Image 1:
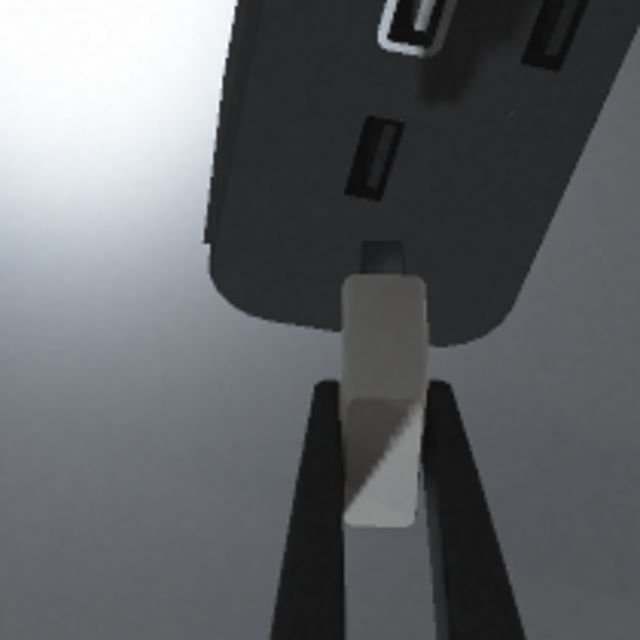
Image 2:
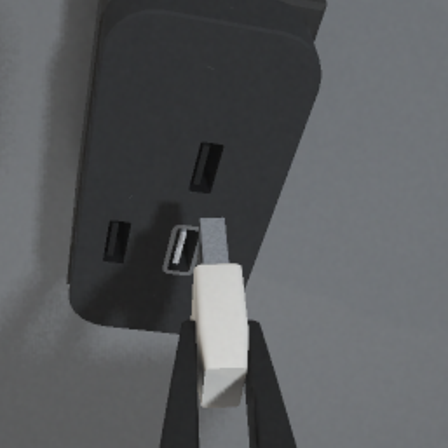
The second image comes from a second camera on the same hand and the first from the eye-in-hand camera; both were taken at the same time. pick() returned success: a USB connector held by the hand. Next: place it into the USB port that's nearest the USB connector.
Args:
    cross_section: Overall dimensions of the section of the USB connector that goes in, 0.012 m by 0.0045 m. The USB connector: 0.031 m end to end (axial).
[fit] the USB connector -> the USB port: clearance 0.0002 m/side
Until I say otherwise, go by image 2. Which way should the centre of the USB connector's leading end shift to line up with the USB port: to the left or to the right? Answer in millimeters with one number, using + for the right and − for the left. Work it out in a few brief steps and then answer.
Tip at (210, 237), USB port at (205, 168)
Gap along the axis ≈ 22.1 mm
Pushed straight in, it lands at (203, 166)
Its miss has a component of 2.3 px to the left
Scale that way ≈ 4.88 px/mm
Offset = 2.3 / 4.88 = 0.5 mm
=> 0.5
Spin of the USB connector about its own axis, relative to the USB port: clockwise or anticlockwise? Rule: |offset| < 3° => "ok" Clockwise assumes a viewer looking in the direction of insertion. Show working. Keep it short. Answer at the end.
Across its tip, its midline runs from (198, 237) to (222, 236)
Matched to the USB port, that would run from (198, 236) to (222, 238)
So it's rolled about 11° anticlockwise
=> Anticlockwise
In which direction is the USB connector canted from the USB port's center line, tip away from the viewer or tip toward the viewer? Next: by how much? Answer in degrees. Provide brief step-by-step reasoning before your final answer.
If it were straight, the USB connector would be seen about 41° from end-on
It's seen about 53° from end-on
Its tail end leans 53 - 41 = 12° away from the viewer, so its tip points toward the viewer
=> Toward, 12°
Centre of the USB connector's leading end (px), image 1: (379, 287)
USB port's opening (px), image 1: (374, 159)
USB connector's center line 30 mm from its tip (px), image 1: (382, 456)
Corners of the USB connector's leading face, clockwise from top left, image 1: (361, 239), (403, 240), (397, 333), (357, 332)
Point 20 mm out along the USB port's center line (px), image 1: (375, 271)
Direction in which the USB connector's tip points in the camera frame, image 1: [0.04, -0.59, 0.81]
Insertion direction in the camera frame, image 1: [0.03, -0.75, 0.66]
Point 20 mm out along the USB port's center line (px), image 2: (212, 231)
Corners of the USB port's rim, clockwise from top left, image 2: (201, 141), (224, 145), (210, 194), (188, 190)
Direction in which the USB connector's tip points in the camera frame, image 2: [-0.04, -0.87, 0.50]
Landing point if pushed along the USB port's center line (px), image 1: (378, 162)
